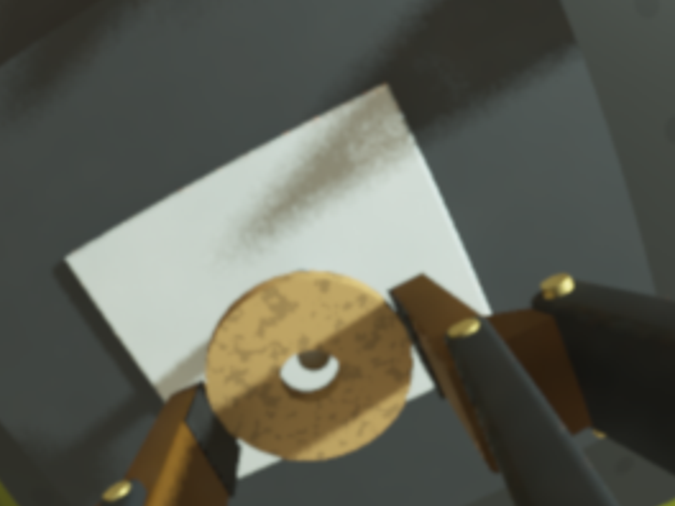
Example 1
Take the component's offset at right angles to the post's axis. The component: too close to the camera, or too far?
Too close
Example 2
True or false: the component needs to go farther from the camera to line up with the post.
True
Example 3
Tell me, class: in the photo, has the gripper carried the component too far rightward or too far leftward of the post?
It has carried it too far leftward.
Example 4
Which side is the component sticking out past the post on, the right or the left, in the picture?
left
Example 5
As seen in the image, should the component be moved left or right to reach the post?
Right
